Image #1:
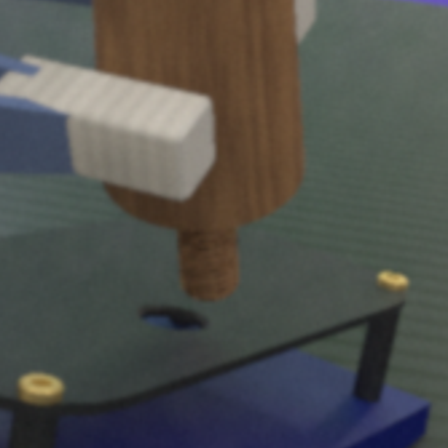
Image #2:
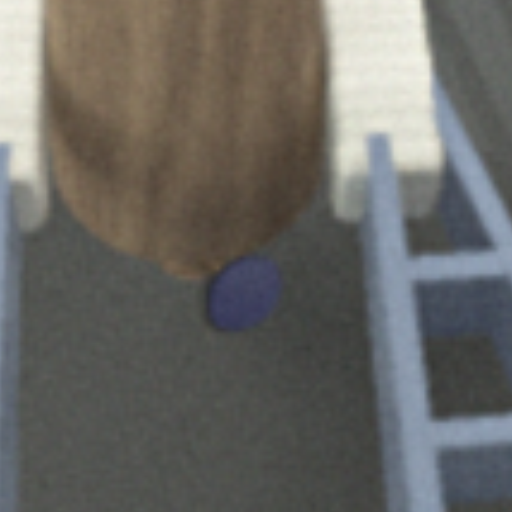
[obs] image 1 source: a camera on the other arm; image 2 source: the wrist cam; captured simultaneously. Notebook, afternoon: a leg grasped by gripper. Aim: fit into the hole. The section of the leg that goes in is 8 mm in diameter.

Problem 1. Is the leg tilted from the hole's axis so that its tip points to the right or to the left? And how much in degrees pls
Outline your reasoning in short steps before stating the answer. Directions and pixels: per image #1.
Tip at (209, 282)
30 mm back along its center line: (199, 96)
If it were straight, that would be at (250, 61)
The difference has a component of 43.8 px to the left
At about 8.22 px/mm, that's 43.8 / 8.22 = 5.3 mm
Its back end leans asin(5.3 / 30) = 10° that way, so its tip points to the right
=> Right, 10°
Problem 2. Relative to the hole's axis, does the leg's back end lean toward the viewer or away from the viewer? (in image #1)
Toward
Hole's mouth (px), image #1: (173, 317)
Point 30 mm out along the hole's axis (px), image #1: (212, 98)
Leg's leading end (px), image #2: (191, 247)
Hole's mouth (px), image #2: (239, 289)
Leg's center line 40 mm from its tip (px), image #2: (184, 19)
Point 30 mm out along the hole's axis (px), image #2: (78, 158)
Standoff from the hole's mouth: 5.4 mm
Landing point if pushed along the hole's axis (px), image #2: (217, 268)
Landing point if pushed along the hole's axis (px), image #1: (202, 320)
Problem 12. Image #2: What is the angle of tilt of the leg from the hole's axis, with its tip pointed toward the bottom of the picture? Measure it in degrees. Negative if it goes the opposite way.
21
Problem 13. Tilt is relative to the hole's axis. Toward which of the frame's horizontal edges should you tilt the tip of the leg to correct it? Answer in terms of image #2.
Toward the top edge
